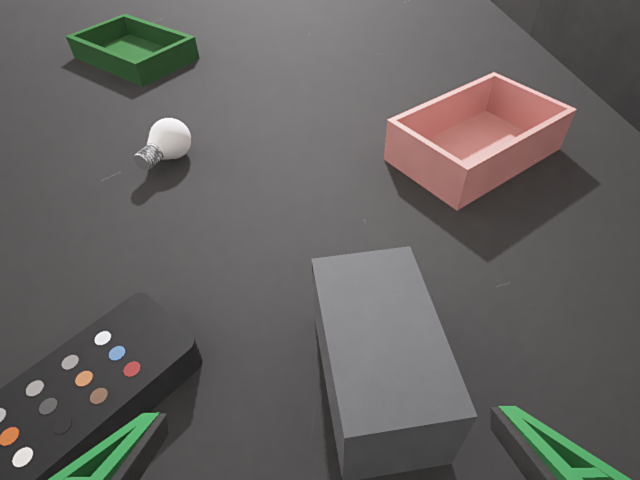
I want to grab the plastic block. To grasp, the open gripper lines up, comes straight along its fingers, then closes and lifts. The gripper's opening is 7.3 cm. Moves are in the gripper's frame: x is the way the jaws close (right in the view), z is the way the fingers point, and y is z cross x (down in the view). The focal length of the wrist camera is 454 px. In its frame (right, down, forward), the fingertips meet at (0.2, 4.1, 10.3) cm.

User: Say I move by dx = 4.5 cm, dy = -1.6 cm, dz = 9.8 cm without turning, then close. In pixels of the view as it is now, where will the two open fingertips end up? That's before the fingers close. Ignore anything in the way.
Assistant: (345, 273) and (512, 269)

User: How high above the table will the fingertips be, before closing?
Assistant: 4.5 cm

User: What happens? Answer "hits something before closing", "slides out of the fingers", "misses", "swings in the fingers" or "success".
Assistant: hits something before closing
